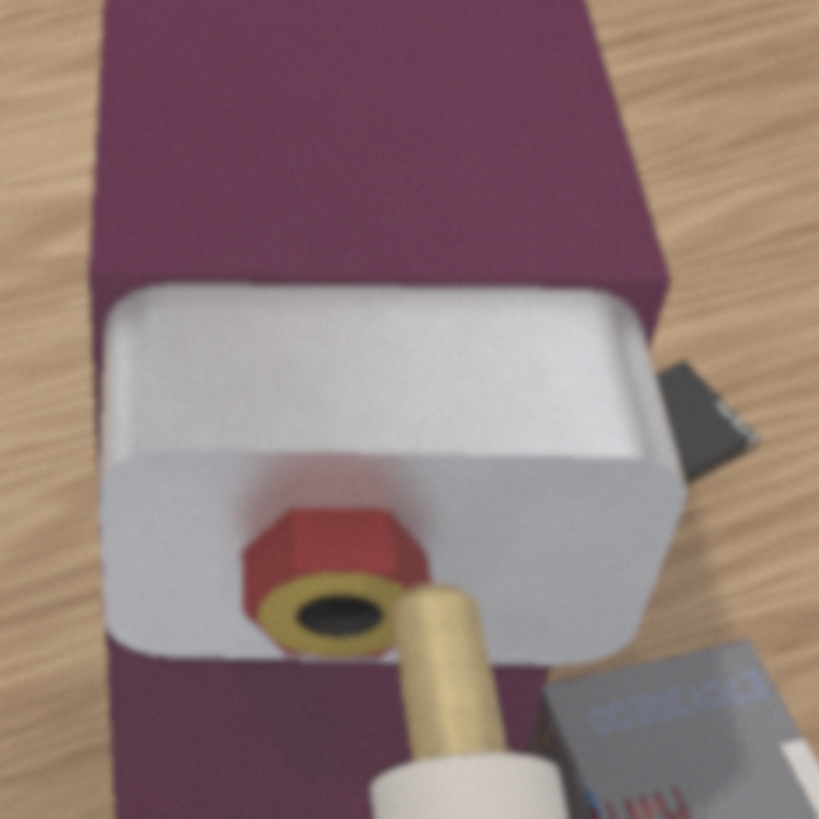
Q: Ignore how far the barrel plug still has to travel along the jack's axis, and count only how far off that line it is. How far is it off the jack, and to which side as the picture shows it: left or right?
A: 6.2 mm to the right
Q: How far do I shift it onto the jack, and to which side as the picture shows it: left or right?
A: 6.2 mm to the left
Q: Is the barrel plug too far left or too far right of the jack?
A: right
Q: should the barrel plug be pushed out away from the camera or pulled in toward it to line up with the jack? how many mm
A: pushed out away from the camera, 6.0 mm
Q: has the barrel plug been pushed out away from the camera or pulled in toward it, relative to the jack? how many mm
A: pulled in toward the camera, 6.0 mm
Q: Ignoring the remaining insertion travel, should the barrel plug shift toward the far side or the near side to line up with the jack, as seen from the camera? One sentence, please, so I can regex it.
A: It should shift toward the far side.
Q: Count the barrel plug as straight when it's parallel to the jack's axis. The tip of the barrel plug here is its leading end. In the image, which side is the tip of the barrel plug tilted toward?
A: Left
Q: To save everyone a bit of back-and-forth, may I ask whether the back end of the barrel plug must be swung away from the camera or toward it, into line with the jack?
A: Toward
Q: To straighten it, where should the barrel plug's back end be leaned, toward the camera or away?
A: It should be leaned toward the camera.
